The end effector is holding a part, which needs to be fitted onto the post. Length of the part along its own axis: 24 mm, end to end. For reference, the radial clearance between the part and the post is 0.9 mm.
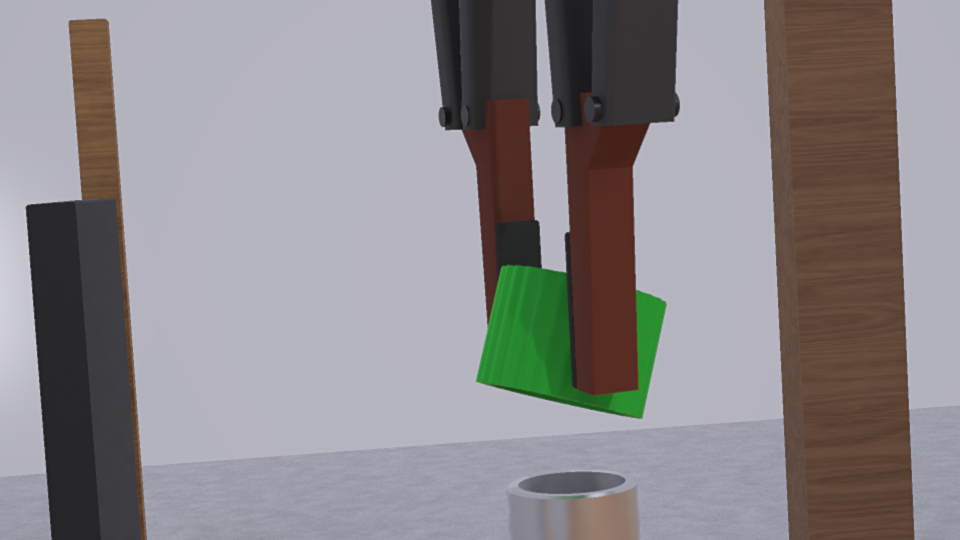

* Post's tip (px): x=571, y=482
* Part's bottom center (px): x=558, y=400
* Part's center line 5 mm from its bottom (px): x=563, y=376
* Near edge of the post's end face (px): x=572, y=495
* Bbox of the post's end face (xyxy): [509, 469, 634, 495]
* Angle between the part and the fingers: 20°
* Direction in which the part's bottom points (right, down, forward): [-0.22, 0.97, -0.10]
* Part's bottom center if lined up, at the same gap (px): x=566, y=398
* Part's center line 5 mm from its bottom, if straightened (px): x=557, y=375
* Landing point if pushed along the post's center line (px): x=563, y=484
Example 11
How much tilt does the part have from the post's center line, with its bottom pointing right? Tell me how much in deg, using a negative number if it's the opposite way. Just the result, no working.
-16
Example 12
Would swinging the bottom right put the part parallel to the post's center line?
Yes
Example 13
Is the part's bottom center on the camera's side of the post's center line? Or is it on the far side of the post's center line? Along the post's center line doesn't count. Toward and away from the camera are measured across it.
Camera's side
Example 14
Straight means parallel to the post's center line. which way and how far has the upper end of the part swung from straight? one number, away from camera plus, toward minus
+11°
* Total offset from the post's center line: 2 mm
